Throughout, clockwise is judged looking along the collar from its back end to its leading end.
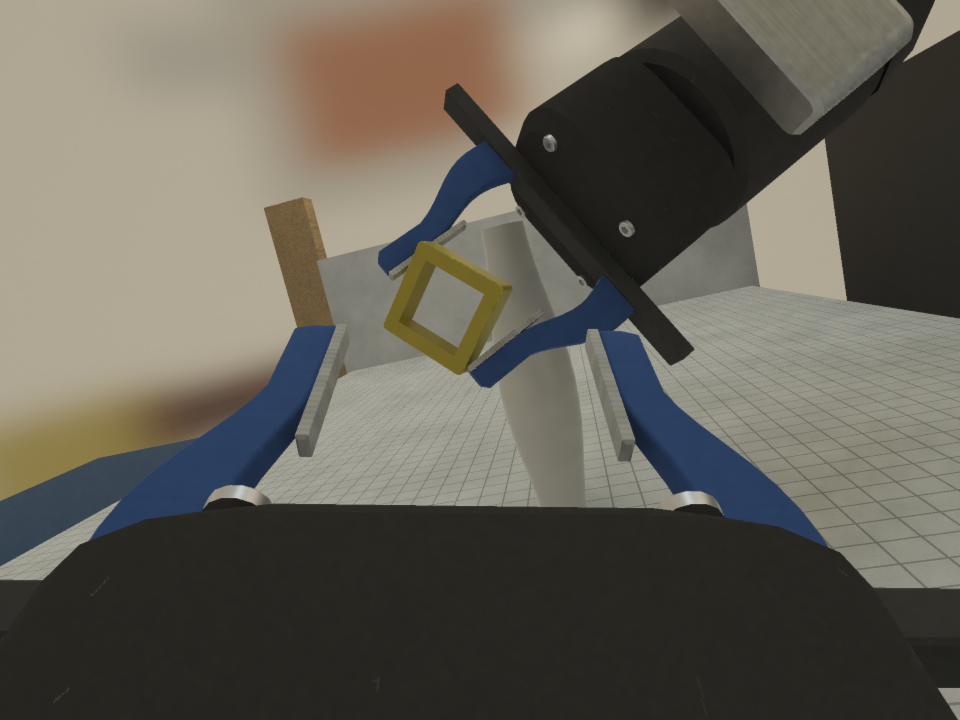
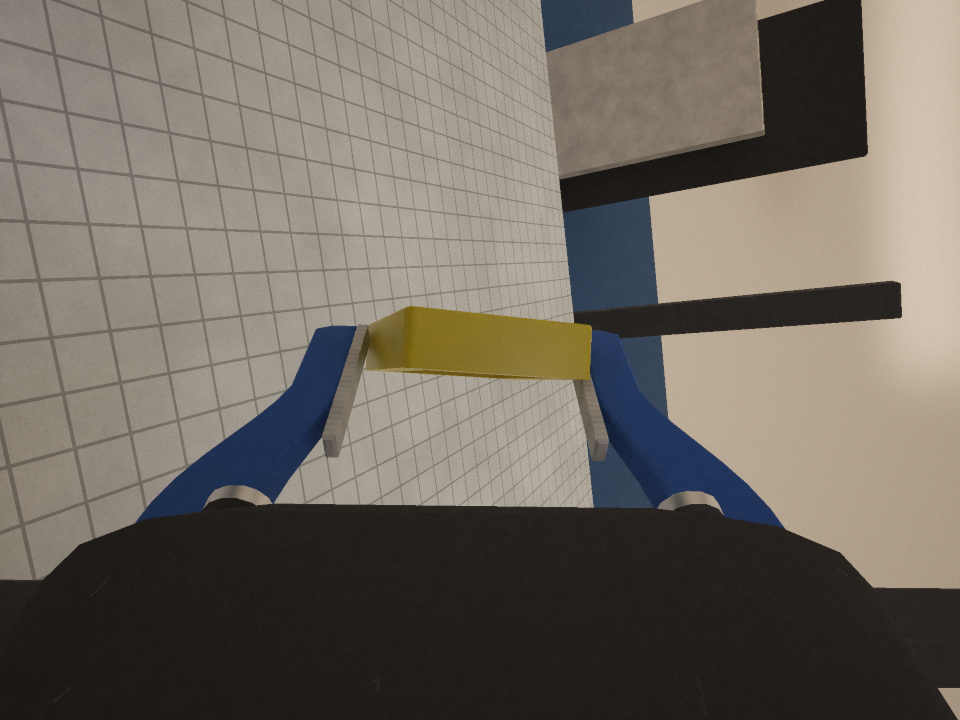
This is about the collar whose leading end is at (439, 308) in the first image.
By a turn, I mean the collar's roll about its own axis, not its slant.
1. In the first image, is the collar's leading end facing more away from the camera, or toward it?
Toward
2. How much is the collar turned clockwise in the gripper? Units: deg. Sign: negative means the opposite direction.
20
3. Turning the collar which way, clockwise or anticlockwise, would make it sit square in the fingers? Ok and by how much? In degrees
Anticlockwise, 20 degrees
